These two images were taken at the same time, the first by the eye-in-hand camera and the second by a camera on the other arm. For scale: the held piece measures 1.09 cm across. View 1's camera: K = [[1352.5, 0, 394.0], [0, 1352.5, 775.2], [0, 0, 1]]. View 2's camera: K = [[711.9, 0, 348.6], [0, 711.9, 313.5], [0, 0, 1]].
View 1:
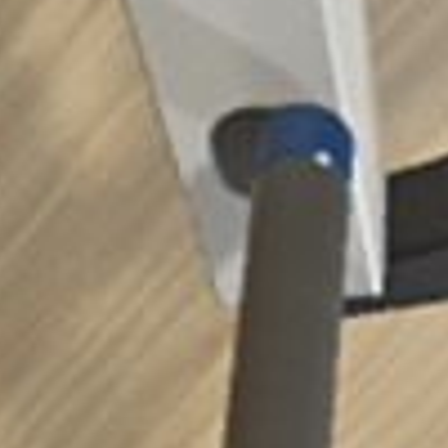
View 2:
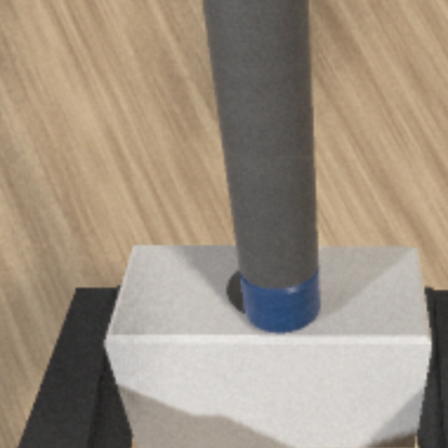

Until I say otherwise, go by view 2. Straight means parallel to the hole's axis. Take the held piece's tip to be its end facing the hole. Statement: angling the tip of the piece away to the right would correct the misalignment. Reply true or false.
false

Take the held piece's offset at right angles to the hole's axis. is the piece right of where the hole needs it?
yes

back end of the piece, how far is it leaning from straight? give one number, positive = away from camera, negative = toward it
+2°

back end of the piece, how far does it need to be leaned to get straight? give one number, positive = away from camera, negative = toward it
-2°

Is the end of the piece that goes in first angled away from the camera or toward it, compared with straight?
toward

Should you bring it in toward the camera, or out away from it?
Out away from it
